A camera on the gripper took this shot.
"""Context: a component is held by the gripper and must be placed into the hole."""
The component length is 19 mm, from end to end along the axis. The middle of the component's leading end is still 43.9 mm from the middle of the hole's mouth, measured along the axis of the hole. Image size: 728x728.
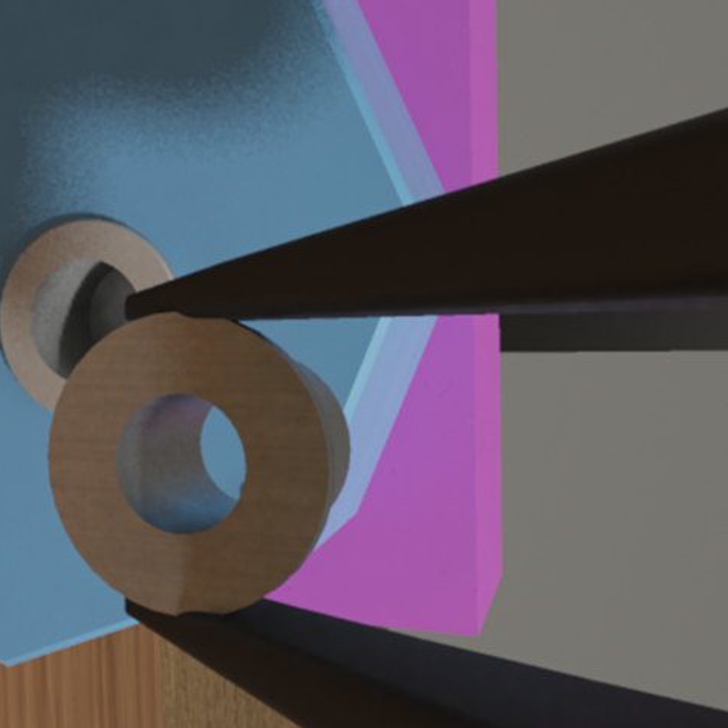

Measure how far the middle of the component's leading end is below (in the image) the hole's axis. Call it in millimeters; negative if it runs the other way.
18

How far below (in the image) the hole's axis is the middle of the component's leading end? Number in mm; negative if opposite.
18
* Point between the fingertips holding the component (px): (155, 451)
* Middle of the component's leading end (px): (256, 445)
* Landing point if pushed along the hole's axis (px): (353, 401)
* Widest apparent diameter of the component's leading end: 191 px
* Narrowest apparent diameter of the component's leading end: 179 px
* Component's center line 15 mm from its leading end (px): (195, 459)

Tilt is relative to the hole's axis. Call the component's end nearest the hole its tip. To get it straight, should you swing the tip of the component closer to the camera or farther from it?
farther
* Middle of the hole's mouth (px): (85, 321)

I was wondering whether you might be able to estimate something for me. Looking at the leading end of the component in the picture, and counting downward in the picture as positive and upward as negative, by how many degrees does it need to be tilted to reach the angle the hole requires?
-3°
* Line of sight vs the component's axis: 20°
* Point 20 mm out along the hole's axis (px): (19, 326)

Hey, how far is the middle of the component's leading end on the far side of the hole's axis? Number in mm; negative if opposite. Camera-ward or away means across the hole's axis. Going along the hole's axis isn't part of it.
-37

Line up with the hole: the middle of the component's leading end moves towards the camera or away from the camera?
Away
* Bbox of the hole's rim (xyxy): [30, 258, 143, 384]
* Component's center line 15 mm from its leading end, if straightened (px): (203, 469)
